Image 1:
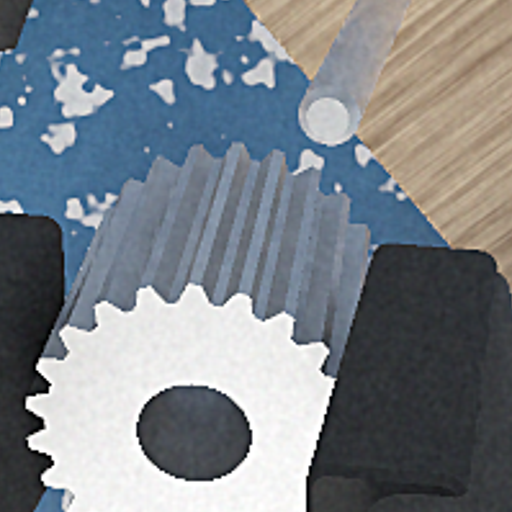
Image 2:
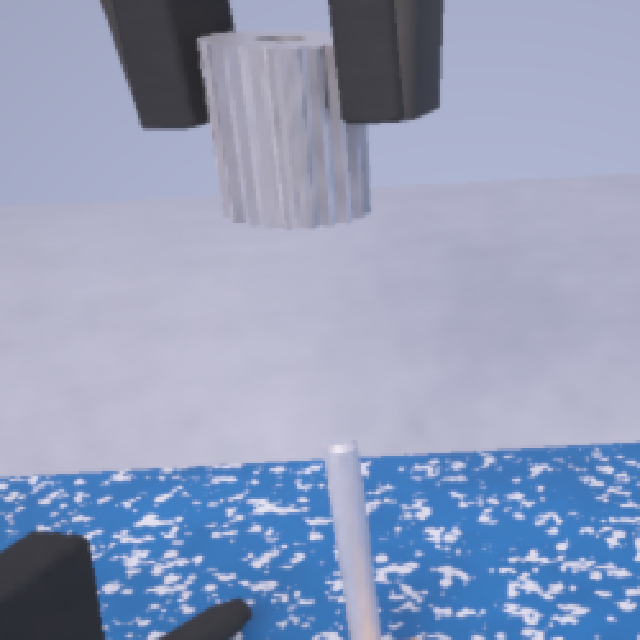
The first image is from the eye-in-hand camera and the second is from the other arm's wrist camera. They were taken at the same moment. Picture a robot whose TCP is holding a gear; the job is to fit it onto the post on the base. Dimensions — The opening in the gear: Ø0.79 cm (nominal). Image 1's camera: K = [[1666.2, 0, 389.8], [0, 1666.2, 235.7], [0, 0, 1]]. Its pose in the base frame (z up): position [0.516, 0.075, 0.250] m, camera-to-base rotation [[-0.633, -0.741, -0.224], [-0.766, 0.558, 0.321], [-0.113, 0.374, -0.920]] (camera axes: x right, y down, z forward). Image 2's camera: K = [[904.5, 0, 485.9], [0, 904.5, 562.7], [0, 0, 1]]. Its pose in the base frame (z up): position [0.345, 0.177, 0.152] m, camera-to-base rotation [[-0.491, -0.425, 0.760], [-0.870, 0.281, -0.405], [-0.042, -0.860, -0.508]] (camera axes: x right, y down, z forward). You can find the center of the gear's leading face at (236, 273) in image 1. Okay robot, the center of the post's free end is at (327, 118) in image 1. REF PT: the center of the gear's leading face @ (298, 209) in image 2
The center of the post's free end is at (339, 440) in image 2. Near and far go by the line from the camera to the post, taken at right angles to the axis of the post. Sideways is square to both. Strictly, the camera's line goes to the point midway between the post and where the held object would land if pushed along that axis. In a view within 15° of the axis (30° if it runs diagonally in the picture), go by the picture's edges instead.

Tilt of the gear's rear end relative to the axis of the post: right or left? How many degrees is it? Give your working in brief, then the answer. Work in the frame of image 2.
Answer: Leading end at (298, 209)
20 mm back along its center line: (283, 65)
If it were straight, that would be at (277, 64)
The difference has a component of 5.8 px right
At about 6.99 px/mm, that's 5.8 / 6.99 = 0.8 mm
Its rear end leans asin(0.8 / 20) = 2° that way, so its leading end points left
Answer: 2 degrees right

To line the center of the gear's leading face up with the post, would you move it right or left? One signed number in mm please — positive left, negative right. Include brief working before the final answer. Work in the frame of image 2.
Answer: Leading end at (298, 209), post at (339, 440)
Gap along the axis ≈ 39.3 mm
Pushed straight on, it lands at (330, 441)
Its miss has a component of 9.4 px left
Scale that way ≈ 5.64 px/mm
Offset = 9.4 / 5.64 = 1.7 mm
Answer: -1.7

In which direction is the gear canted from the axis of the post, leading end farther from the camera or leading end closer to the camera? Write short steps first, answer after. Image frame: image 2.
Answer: If it were straight, the gear would be seen about 81° from end-on
It's seen about 76° from end-on
Its rear end leans 81 - 76 = 5° closer to the camera, so its leading end points farther from the camera
Answer: farther
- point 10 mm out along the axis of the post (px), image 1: (312, 150)
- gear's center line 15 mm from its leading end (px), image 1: (210, 370)
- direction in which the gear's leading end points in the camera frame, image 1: [0.04, -0.45, 0.89]
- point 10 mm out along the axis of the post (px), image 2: (332, 387)
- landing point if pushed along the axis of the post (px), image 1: (312, 121)
